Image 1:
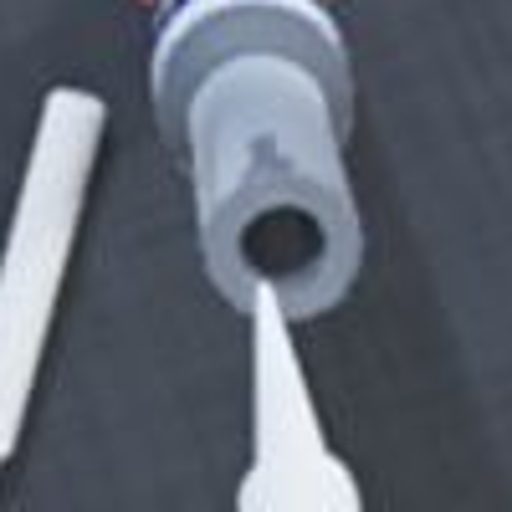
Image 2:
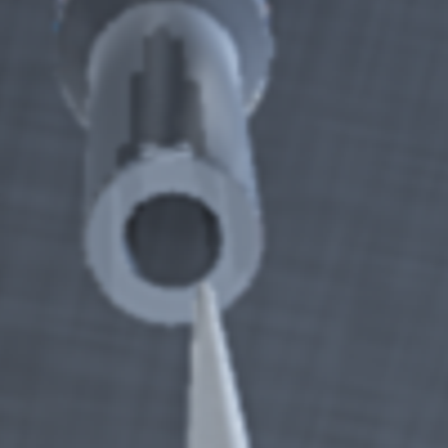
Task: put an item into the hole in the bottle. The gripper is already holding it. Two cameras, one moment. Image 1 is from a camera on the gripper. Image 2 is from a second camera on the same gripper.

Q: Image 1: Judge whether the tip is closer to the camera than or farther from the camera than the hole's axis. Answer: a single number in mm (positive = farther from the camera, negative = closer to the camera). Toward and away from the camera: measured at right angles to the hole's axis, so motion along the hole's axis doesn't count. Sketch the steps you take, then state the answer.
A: Image 1: tip at (263, 290), hole at (282, 248)
Image 2: tip at (203, 289), hole at (172, 241)
Let g be the gap along the axis, d the offset away from image 1's camera, and s the offset to the right in image 1
s ≈ -2.3 mm
In image 1 it looks 3.2 mm out along the axis: 0.29 g + 0.96 d + 0.02 s = 3.2
In image 2 it looks 3.7 mm out along the axis: 0.33 g - 0.44 d + 0.83 s = 3.7
Solving: g = 15.3 mm, d = -1.2 mm
Answer: -1.2
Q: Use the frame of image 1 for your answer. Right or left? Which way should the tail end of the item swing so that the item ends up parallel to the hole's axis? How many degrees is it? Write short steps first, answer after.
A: Tip at (263, 290)
30 mm back along its center line: (283, 412)
If it were straight, that would be at (283, 412)
The difference has a component of 0.0 px left
At about 13.46 px/mm, that's 0.0 / 13.46 = 0.0 mm
Its tail end leans asin(0.0 / 30) = 0° that way
Answer: 0°
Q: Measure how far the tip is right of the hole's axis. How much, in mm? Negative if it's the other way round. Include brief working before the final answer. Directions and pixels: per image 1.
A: Tip at (263, 290), hole at (282, 248)
Gap along the axis ≈ 15.1 mm
Pushed straight in, it lands at (255, 240)
Its miss has a component of 25.4 px left
Scale that way ≈ 11.04 px/mm
Offset = 25.4 / 11.04 = 2.3 mm
Answer: -2.3
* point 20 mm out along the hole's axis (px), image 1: (296, 317)
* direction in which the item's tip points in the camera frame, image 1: [0.00, -0.27, 0.96]
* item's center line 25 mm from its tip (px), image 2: (215, 426)
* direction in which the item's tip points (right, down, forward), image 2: [-0.01, -0.50, 0.87]
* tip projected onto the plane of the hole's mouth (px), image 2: (198, 221)
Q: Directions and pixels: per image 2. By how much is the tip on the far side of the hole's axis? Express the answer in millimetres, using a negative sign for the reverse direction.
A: -1.4
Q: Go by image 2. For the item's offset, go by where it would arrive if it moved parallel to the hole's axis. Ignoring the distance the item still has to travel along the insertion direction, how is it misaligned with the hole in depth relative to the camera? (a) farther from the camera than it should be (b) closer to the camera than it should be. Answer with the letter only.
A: b
